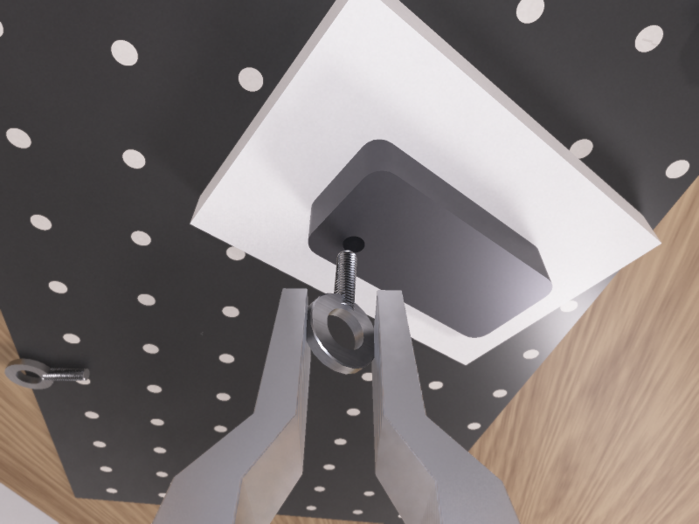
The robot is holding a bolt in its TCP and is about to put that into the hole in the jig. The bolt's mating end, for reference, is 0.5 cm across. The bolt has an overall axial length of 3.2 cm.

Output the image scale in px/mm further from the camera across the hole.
3.0

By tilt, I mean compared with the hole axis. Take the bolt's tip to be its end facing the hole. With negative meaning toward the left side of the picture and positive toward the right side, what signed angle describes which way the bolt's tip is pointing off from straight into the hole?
+3°

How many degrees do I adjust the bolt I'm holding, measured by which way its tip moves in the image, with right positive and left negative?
-3°

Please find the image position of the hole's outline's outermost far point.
(353, 252)

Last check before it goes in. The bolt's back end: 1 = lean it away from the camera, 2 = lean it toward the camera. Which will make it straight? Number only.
2

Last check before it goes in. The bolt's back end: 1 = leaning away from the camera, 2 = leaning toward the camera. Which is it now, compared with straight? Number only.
1

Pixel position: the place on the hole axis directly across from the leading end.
(353, 251)

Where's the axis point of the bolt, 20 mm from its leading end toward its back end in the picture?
(342, 321)

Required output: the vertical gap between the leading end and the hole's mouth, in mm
2

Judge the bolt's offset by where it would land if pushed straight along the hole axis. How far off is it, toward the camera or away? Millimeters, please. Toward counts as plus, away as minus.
-2 mm

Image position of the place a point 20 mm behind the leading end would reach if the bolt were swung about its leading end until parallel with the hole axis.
(346, 319)

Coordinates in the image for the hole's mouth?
(353, 244)

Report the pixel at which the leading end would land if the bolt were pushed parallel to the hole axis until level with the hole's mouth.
(347, 250)

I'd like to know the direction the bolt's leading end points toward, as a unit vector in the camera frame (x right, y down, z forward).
[0.05, -0.71, 0.70]

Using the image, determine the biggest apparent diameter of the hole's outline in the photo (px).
22

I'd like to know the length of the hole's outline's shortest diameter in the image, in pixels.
17

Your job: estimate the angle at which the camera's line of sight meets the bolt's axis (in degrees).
45

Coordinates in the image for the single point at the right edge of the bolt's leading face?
(357, 257)

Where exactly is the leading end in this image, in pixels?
(347, 256)

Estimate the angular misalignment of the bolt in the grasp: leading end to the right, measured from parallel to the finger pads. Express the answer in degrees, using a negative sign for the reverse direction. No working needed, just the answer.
3
